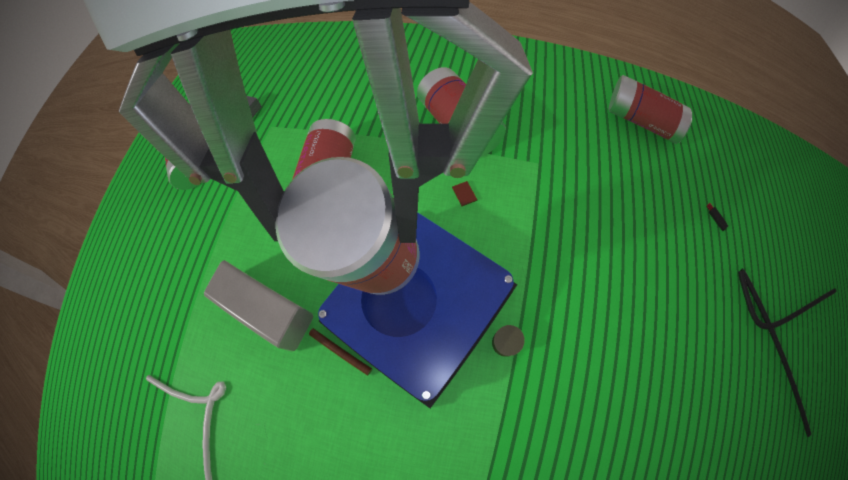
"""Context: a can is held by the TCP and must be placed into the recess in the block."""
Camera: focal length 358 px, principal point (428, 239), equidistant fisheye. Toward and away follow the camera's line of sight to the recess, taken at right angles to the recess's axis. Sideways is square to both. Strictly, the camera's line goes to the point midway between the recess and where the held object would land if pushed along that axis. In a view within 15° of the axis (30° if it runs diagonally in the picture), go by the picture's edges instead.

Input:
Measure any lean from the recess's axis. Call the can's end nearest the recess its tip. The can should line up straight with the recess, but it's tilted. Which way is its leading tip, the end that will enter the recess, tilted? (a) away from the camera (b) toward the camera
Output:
a
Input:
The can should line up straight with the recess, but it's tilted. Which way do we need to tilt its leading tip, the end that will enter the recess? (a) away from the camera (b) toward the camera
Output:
b
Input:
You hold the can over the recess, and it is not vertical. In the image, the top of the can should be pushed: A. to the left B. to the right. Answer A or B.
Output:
B
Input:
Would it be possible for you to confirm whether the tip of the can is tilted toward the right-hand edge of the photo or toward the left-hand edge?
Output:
It is tilted toward the right-hand edge.
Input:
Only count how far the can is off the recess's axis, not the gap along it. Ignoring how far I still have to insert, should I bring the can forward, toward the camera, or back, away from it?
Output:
I should bring it forward.
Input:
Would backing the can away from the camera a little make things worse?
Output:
Yes
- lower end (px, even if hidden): (381, 256)
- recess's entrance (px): (398, 299)
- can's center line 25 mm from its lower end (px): (371, 248)
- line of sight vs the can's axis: 16.0°
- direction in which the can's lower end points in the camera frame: [0.09, 0.22, 0.97]
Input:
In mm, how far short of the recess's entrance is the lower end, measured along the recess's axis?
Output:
Unclear when looking along the axis: about 45 to 71 mm. A look from the side would help.
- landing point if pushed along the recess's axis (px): (392, 279)
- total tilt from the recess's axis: 10.2°
